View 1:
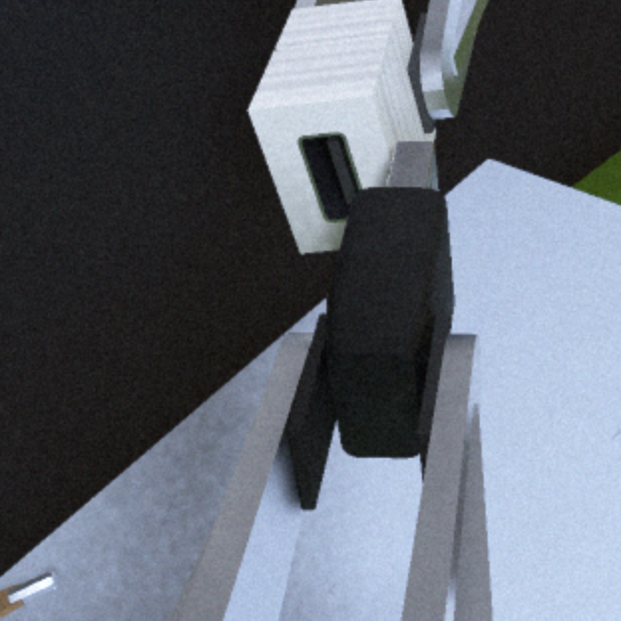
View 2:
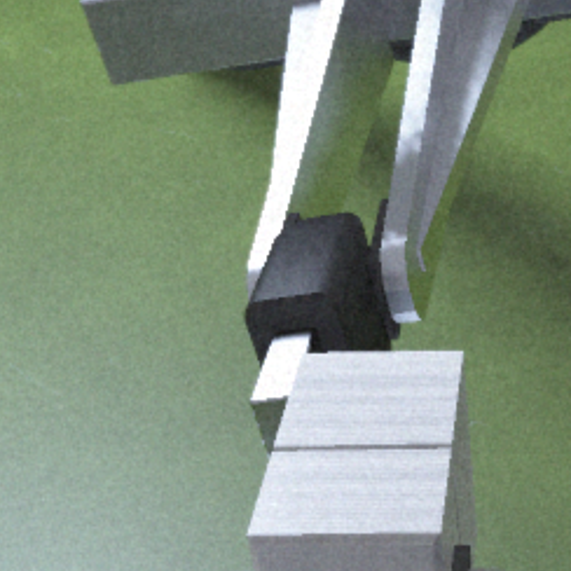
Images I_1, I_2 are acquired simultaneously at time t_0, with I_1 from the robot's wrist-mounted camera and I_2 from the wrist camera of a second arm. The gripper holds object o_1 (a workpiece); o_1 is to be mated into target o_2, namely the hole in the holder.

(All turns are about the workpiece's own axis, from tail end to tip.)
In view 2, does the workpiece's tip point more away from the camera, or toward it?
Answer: toward

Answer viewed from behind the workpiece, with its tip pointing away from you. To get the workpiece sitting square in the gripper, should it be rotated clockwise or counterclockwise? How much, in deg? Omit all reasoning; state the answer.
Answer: 0 degrees
